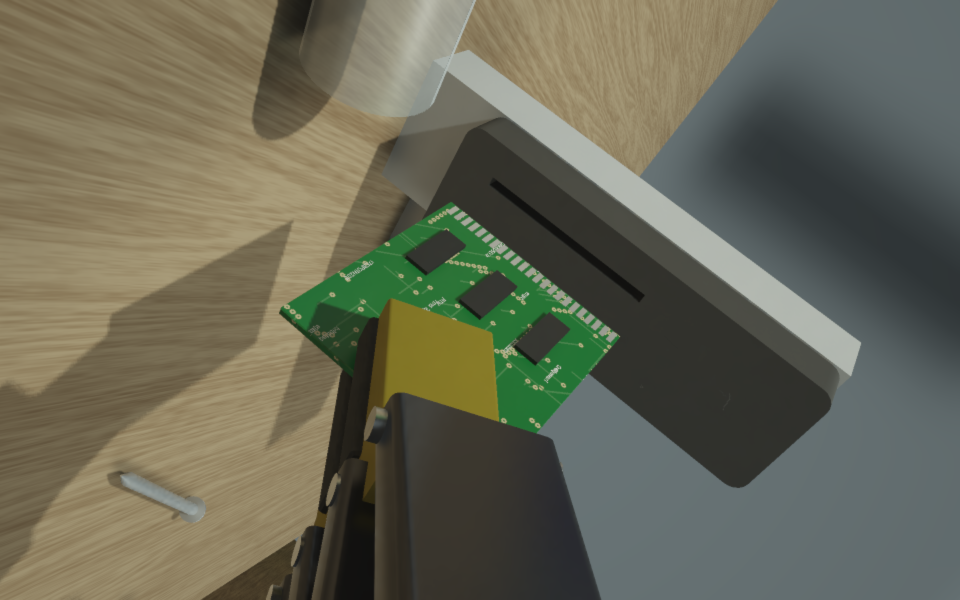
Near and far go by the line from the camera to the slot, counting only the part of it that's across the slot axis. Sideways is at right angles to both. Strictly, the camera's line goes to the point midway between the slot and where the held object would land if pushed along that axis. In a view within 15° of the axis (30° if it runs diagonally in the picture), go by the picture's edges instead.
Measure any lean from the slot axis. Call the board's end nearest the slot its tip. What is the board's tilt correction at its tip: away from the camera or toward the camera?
The tip needs 4° away from the camera.

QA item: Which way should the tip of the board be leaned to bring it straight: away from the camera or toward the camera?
The tip should be leaned 4° away from the camera.

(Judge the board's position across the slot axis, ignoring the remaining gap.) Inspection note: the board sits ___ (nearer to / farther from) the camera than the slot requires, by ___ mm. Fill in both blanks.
Nearer to, 6.6 mm

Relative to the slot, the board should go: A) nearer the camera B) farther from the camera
B
